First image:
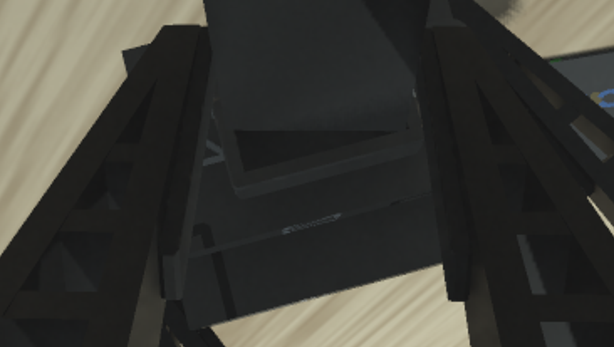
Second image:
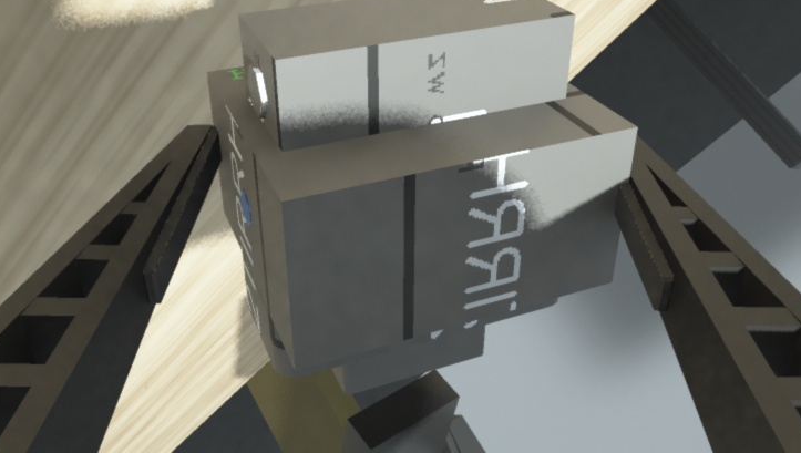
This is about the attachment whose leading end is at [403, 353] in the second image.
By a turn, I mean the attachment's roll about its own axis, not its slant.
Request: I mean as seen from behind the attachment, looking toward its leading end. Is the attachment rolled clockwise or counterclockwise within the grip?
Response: Counterclockwise

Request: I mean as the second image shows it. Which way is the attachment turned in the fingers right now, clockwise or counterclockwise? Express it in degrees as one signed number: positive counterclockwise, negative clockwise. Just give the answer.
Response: 24

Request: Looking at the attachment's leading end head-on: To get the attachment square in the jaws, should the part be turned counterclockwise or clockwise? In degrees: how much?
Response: Counterclockwise, 24°

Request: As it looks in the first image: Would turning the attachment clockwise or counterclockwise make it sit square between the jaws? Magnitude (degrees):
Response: Counterclockwise, 24°
